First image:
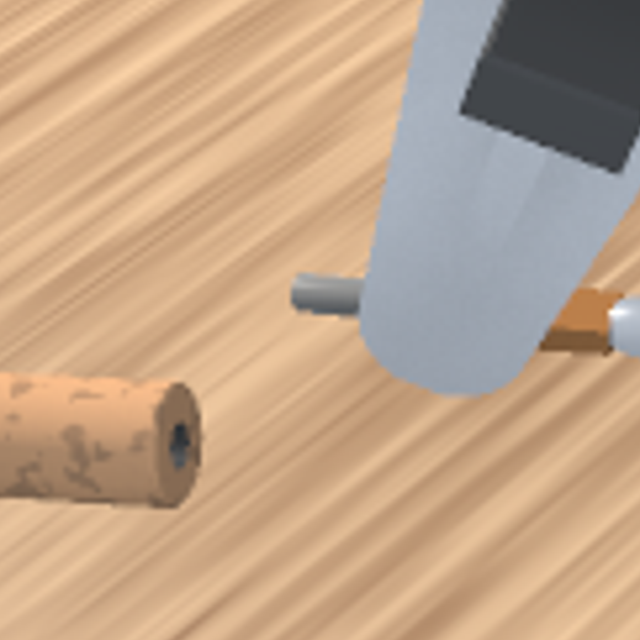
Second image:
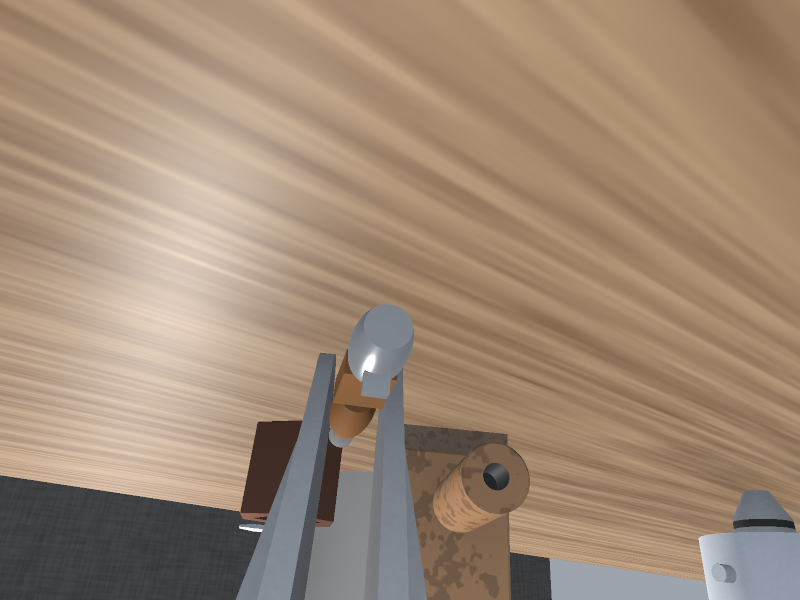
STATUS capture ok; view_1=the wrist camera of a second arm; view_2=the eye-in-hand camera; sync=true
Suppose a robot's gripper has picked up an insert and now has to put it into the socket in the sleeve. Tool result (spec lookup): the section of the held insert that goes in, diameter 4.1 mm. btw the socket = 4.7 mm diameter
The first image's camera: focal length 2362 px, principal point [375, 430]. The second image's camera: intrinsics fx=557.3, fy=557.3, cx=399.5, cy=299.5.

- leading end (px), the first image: [298, 292]
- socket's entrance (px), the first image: [179, 445]
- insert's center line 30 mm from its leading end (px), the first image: [572, 319]
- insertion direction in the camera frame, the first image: [-0.95, -0.05, 0.30]
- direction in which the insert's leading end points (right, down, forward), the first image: [-0.92, -0.11, 0.37]
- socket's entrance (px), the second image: [496, 476]
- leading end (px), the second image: [340, 435]
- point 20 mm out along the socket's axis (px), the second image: [531, 450]
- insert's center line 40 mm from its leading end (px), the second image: [379, 347]
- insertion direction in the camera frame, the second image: [-0.10, 0.47, 0.88]
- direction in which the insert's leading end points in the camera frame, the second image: [-0.20, 0.45, 0.87]
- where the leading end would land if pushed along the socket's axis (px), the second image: [340, 440]
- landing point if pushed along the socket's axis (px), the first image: [270, 291]
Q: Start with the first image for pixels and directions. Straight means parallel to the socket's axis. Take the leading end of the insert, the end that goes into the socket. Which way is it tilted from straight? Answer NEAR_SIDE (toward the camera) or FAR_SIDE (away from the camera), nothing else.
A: FAR_SIDE
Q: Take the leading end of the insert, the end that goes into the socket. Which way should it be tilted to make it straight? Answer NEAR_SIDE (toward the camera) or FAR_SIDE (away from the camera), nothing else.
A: NEAR_SIDE
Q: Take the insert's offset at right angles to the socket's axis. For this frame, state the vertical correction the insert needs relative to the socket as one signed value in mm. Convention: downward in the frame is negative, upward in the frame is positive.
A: -16.0 mm
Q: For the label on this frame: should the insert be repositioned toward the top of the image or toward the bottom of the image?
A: Bottom
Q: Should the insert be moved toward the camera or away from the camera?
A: toward the camera
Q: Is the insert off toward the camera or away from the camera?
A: away from the camera
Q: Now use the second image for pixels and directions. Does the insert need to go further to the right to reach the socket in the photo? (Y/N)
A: Y
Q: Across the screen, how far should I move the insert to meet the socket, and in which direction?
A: 27.5 mm to the right
